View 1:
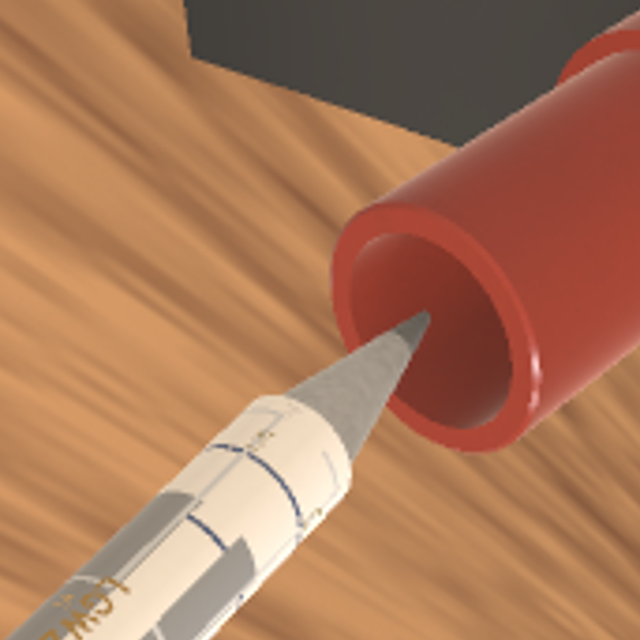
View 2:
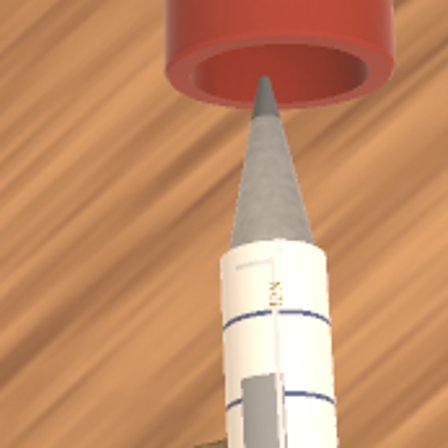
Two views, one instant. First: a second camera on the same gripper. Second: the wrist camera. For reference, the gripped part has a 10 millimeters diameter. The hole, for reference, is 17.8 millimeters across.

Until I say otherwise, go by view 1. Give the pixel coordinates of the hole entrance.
[428, 332]
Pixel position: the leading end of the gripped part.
[425, 316]
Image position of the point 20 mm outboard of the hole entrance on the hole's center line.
[265, 444]
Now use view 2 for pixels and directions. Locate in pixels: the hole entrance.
[280, 75]
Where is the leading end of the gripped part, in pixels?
[263, 78]
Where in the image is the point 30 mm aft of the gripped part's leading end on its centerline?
[278, 361]
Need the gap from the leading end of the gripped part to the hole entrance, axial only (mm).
0.2 mm
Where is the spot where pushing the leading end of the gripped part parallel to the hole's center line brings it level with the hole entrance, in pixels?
[263, 76]
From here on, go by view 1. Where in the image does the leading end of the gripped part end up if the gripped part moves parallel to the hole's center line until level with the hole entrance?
[427, 315]
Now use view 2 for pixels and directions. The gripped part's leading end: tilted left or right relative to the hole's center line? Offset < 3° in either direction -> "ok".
ok
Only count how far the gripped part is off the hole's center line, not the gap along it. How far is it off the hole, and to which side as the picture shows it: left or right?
1.6 mm to the left
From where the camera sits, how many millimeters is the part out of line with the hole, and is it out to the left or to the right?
1.6 mm, to the left
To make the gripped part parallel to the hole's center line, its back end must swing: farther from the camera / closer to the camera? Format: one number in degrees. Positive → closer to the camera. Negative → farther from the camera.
-10
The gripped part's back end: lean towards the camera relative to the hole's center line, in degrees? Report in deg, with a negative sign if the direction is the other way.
10
